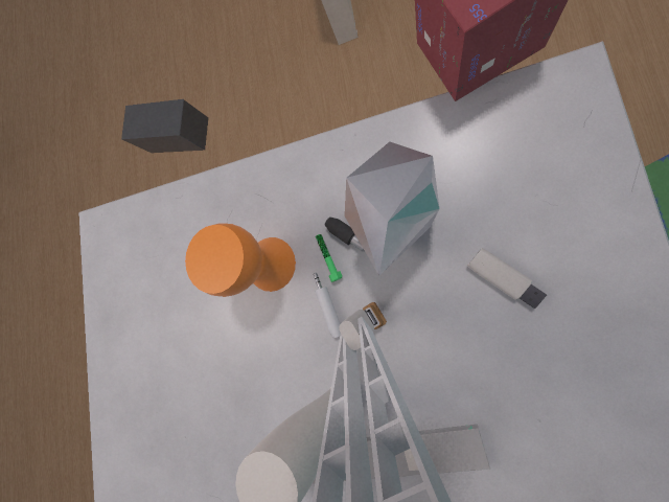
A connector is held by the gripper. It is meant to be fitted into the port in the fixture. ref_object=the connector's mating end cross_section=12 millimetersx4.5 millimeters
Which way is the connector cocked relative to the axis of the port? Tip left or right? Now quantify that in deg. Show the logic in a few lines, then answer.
Tip at (367, 318)
50 mm back along its center line: (350, 335)
If it were straight, that would be at (349, 329)
The difference has a component of 0.9 px right
At about 1.76 px/mm, that's 0.9 / 1.76 = 0.5 mm
Its rear end leans asin(0.5 / 50) = 1° that way, so its tip points left
So: 1° left
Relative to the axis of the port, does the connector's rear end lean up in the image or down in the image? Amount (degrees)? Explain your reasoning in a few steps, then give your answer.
Tip at (367, 318)
50 mm back along its center line: (350, 335)
If it were straight, that would be at (349, 329)
The difference has a component of 6.1 px down in the image
At about 1.84 px/mm, that's 6.1 / 1.84 = 3.3 mm
Its rear end leans asin(3.3 / 50) = 4° that way, so its tip points up in the image
So: 4° down
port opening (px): (371, 317)
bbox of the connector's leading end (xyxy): [360, 309, 374, 327]
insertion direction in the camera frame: [0.29, 0.09, 0.95]
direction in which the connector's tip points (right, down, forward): [0.28, 0.02, 0.96]
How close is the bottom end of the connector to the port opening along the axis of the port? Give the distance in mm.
Hard to tell when looking along the axis: roughly 0 to 21 mm. A look from the side would settle it.
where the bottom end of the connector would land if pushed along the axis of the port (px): (370, 316)
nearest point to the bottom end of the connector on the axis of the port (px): (368, 319)
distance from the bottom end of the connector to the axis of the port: 1.1 mm
